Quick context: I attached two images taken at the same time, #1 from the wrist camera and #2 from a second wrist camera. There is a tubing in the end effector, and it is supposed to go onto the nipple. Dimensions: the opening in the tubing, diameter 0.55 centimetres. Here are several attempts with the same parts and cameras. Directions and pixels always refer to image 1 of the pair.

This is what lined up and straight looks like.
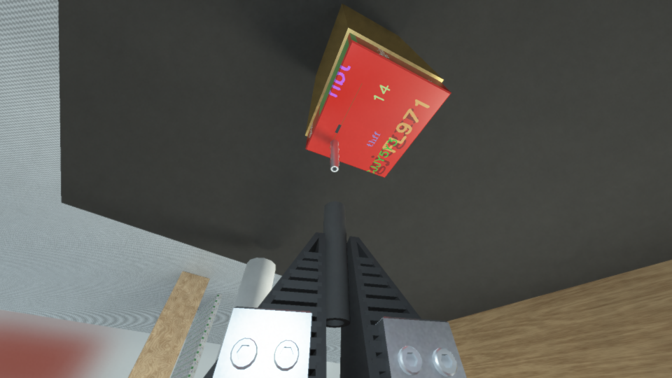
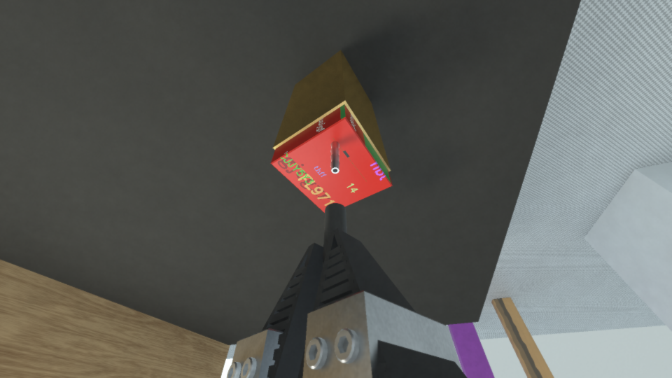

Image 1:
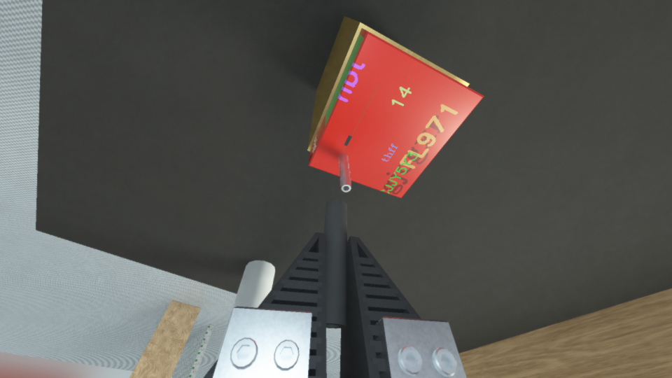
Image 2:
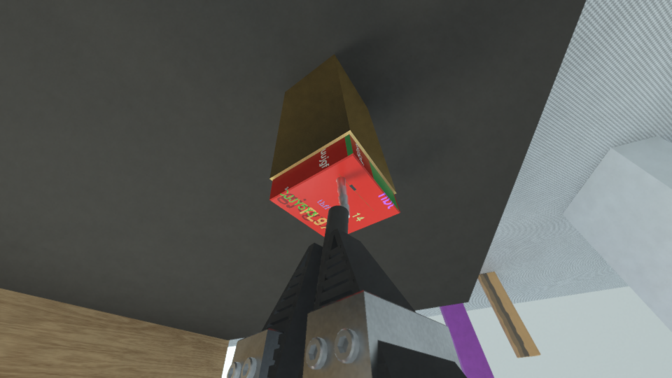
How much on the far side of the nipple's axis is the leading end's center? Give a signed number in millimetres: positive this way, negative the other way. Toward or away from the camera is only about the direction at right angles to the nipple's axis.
6.5
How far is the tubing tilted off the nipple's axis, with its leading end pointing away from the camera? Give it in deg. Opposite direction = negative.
-12
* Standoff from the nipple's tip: 2.6 mm
